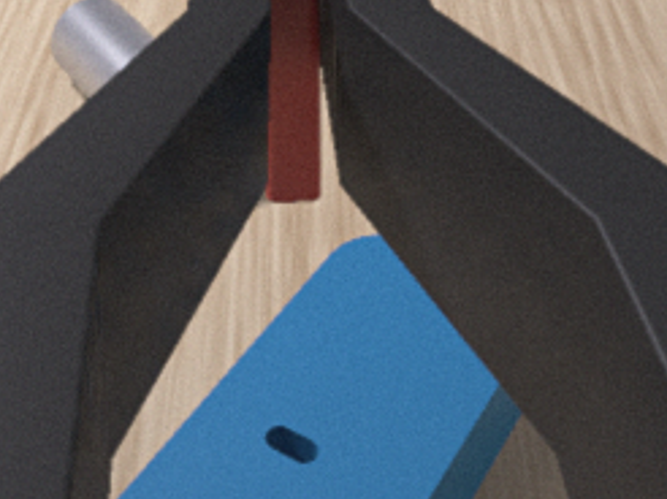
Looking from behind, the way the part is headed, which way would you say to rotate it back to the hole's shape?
Clockwise.
